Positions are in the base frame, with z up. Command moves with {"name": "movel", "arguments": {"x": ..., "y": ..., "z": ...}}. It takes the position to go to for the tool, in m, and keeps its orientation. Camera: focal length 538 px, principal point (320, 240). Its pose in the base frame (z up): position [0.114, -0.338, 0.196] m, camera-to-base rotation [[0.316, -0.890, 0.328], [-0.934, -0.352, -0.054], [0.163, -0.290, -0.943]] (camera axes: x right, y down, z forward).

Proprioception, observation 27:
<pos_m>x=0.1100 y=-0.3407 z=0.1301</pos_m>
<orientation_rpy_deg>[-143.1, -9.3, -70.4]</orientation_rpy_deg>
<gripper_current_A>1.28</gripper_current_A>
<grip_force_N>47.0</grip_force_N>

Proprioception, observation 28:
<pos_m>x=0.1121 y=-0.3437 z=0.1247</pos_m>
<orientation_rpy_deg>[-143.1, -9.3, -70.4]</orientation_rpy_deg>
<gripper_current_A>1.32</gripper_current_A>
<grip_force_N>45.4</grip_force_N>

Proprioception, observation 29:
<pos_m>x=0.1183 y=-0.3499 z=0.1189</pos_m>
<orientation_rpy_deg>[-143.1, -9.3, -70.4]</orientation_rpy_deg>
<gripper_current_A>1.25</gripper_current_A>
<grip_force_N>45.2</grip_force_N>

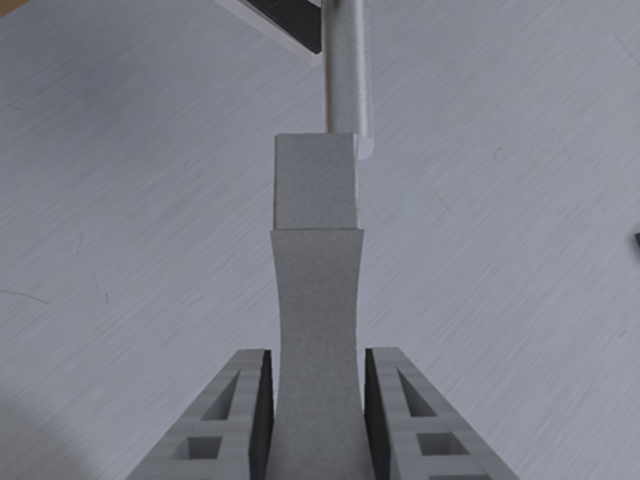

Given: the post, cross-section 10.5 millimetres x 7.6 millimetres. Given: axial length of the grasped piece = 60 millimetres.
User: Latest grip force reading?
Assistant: 45.2 N

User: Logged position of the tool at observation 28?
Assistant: x=0.1121 y=-0.3437 z=0.1247

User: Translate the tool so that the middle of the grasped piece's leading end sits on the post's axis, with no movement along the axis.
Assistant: {"name": "movel", "arguments": {"x": 0.1199, "y": -0.3545, "z": 0.1203}}
